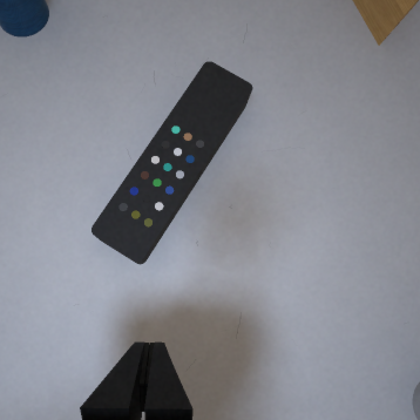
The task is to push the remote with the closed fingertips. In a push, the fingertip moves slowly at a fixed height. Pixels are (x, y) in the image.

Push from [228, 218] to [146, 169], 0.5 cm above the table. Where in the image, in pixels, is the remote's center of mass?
[175, 162]

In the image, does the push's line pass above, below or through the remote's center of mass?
Below it

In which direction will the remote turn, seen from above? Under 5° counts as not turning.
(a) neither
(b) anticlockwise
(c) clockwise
c
